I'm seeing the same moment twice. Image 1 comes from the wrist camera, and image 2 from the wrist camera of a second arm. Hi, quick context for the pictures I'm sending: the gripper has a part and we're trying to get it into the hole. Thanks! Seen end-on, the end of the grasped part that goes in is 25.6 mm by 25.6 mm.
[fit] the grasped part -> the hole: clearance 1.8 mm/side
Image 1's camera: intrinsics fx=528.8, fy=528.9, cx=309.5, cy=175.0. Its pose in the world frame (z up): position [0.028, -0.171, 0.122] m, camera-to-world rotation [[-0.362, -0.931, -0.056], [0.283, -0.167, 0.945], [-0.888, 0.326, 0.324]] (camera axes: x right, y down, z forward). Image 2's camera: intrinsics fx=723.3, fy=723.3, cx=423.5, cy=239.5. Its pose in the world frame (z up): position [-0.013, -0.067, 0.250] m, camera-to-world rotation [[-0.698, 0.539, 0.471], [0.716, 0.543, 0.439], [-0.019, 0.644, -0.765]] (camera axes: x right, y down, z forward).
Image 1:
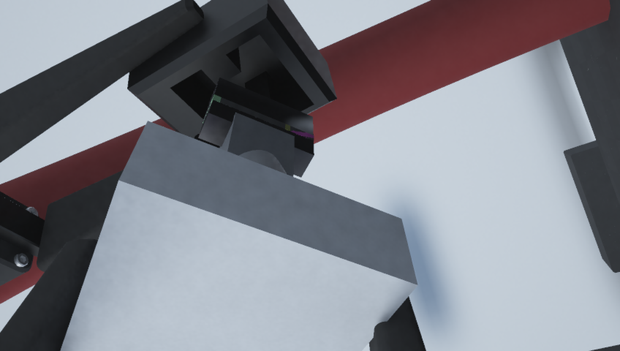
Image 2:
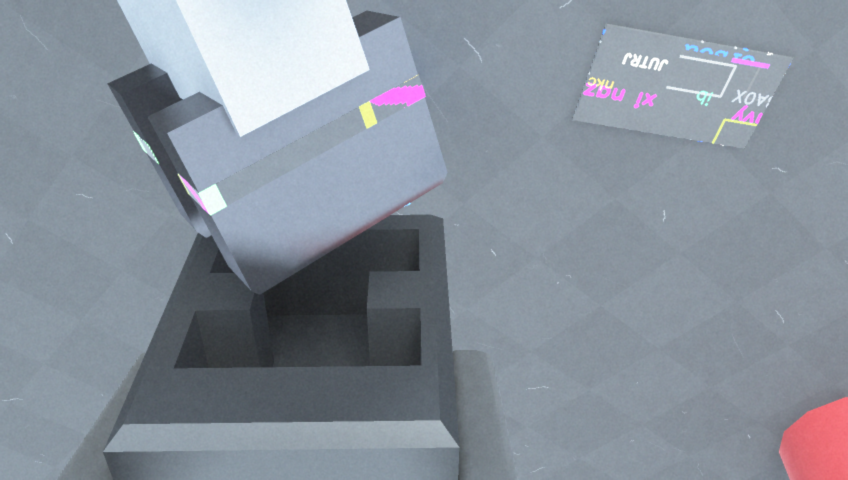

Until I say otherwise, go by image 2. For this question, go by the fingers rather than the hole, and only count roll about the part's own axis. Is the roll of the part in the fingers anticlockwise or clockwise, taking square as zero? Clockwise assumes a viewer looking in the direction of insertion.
Clockwise
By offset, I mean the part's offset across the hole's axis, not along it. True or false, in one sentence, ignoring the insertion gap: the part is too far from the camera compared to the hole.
False, it is not too far from the camera.
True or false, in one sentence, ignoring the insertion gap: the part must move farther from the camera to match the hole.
True, it must move farther from the camera.
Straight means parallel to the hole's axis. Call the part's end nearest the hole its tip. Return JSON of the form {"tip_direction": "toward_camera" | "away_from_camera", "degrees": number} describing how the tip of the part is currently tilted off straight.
{"tip_direction": "toward_camera", "degrees": 3.1}
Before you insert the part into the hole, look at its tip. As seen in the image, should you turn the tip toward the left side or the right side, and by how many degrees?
The left side, 15.6 degrees
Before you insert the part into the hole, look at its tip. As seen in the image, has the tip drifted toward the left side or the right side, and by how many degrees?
The right side, 15.6 degrees
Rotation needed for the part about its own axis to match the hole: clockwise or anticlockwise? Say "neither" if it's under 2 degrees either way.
Clockwise
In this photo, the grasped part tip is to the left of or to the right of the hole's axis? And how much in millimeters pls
0.9 mm right
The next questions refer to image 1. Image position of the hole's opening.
(245, 96)
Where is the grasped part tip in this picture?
(248, 134)
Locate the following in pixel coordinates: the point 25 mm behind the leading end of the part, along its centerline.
(239, 190)
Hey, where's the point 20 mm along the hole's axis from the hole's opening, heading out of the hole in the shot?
(250, 146)
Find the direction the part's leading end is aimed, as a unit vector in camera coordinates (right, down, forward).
[-0.01, -0.57, 0.82]
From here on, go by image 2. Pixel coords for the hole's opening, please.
(311, 290)
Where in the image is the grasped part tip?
(309, 202)
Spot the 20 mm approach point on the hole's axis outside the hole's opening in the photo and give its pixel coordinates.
(296, 157)
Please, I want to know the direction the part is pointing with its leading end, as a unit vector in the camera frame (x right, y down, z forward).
[0.27, 0.79, 0.54]
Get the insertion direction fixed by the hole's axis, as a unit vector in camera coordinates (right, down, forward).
[0.00, 0.82, 0.57]
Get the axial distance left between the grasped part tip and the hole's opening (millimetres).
14.1
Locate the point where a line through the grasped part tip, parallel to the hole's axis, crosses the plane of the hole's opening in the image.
(318, 293)
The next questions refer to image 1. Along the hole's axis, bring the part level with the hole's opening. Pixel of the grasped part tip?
(245, 99)
